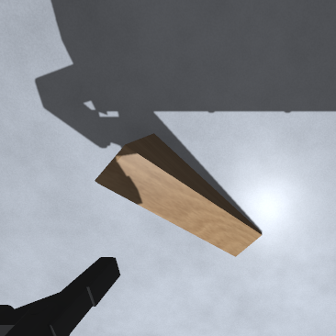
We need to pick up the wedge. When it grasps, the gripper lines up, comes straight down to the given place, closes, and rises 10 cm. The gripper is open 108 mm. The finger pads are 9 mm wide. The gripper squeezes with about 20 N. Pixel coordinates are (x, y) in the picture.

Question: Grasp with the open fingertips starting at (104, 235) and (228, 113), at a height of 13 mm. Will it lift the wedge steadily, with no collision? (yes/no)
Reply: yes
